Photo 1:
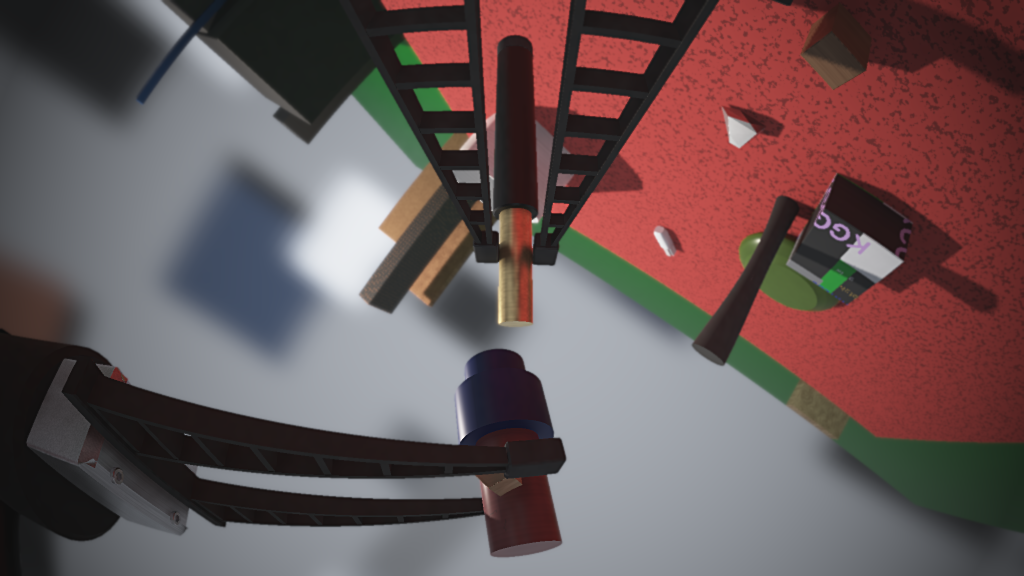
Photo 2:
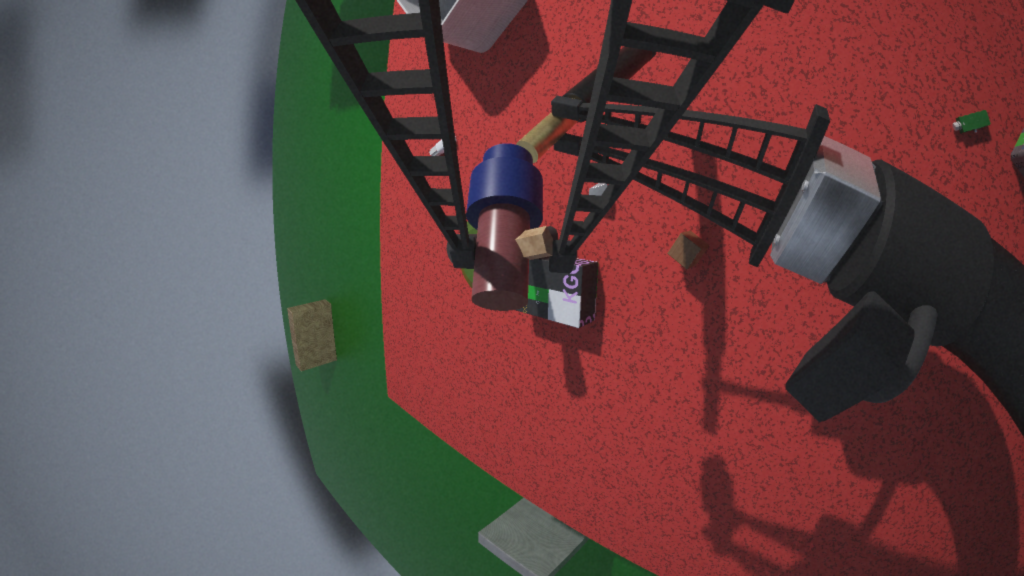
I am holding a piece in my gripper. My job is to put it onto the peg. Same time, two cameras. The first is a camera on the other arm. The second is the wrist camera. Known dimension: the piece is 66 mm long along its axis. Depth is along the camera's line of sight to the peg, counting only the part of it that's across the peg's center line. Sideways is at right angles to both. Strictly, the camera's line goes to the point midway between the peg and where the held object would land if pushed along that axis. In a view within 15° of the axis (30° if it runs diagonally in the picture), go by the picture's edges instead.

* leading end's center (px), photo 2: (507,159)
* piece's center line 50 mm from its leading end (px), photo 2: (501,262)
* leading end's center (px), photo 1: (494,367)
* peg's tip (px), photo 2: (526,152)
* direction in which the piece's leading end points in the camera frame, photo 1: [-0.16, -0.66, 0.73]
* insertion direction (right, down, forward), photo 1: [0.00, -0.97, 0.26]
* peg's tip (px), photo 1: (515,324)
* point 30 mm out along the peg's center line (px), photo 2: (487,190)
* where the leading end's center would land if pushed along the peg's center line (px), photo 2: (529,140)
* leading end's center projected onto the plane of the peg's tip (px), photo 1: (494,323)
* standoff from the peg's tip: 16.1 mm

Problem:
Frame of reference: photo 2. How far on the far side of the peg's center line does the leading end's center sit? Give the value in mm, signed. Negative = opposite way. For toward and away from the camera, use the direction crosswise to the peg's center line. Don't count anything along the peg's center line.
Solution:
-7.4
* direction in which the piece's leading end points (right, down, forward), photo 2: [0.04, -0.92, 0.39]
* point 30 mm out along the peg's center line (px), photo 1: (515,405)
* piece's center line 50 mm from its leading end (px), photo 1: (517,500)

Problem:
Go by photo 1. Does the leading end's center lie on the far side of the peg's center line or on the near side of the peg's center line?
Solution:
near side

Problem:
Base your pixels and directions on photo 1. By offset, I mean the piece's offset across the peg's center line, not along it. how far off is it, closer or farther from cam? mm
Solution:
closer, 2.2 mm

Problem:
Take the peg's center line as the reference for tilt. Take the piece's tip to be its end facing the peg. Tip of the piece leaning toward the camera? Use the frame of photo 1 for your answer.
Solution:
No

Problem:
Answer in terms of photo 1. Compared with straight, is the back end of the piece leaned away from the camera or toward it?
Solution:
Toward the camera
